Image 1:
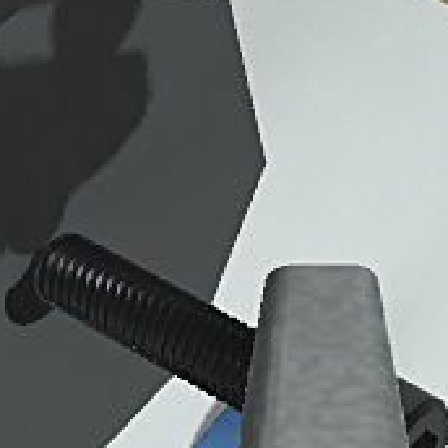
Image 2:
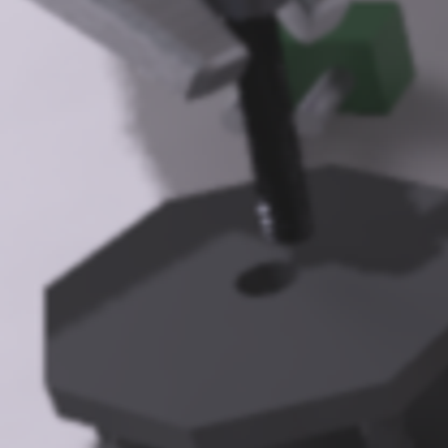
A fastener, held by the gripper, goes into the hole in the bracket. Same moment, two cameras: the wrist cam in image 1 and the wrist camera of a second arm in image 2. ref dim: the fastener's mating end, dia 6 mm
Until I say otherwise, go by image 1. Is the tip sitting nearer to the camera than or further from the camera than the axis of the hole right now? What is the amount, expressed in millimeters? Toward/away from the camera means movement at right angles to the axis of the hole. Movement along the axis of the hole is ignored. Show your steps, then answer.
Image 1: tip at [59, 266], hole at [40, 284]
Image 2: tip at [289, 234], hole at [266, 278]
Let g be the gap along the axis, d the offset away from image 1's camera, and s the offset downward in image 1
s ≈ -2.1 mm
In image 1 it looks 0.4 mm out along the axis: 0.83 g + 0.56 d + 0.01 s = 0.4
In image 2 it looks 4.3 mm out along the axis: 0.86 g - 0.44 d + 0.25 s = 4.3
Solving: g = 3.4 mm, d = -4.3 mm
Answer: 4.3 mm nearer
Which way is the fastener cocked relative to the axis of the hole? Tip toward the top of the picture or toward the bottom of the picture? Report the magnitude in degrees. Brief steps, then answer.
Tip at [59, 266]
10 mm back along its center line: [154, 318]
If it were straight, that would be at [152, 328]
The difference has a component of 8.8 px toward the top of the picture
At about 13.4 px/mm, that's 8.8 / 13.4 = 0.7 mm
Its rear end leans asin(0.7 / 10) = 4° that way, so its tip points toward the bottom of the picture
Answer: 4° down
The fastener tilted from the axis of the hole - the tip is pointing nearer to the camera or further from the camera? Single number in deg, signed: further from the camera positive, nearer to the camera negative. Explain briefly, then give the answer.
If it were straight, the fastener would be seen about 56° from end-on
It's seen about 53° from end-on
Its rear end leans 56 - 53 = 3° nearer to the camera, so its tip points further from the camera
Answer: +3
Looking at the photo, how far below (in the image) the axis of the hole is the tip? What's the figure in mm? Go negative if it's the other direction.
-2.1
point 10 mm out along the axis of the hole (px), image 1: [129, 344]
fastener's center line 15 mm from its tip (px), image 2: [268, 116]
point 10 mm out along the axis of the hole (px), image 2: [244, 204]
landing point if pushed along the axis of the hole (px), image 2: [296, 259]
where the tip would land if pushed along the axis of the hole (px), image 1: [28, 245]
